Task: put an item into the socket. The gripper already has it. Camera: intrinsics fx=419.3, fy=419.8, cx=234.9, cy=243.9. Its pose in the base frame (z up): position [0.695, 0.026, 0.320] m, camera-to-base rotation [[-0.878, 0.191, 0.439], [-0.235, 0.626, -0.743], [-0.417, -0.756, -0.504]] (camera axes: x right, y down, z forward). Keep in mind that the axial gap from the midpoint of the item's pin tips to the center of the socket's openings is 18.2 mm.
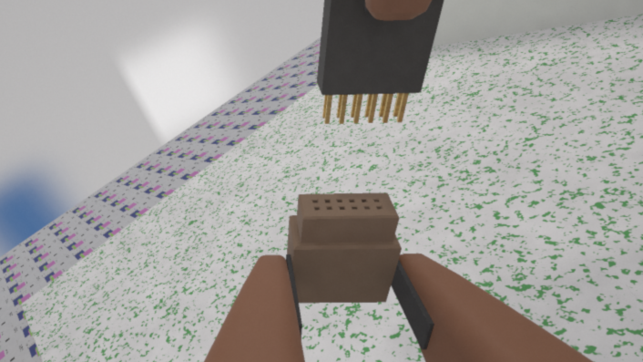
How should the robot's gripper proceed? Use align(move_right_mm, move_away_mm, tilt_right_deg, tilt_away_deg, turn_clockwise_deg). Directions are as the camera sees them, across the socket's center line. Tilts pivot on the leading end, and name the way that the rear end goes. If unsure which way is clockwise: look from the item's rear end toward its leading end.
align(0.0, 0.0, 0, 0, 0)
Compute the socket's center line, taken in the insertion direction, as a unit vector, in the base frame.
[0.40, 0.00, -0.92]
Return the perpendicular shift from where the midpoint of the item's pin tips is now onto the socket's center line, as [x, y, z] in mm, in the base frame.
[0.0, 0.0, 0.0]
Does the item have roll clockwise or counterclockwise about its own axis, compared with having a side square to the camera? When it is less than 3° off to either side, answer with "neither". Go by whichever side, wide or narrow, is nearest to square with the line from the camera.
Counterclockwise
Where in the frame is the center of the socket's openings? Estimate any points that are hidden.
(347, 204)
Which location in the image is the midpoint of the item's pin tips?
(361, 119)
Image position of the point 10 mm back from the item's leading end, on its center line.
(371, 61)
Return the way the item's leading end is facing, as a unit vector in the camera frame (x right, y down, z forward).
[0.03, 0.77, 0.64]
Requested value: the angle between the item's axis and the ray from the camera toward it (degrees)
67°
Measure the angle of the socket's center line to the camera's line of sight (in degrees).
57°
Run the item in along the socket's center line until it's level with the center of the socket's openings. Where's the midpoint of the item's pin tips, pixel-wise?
(347, 204)
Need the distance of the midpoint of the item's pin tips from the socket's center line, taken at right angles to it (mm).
0 mm
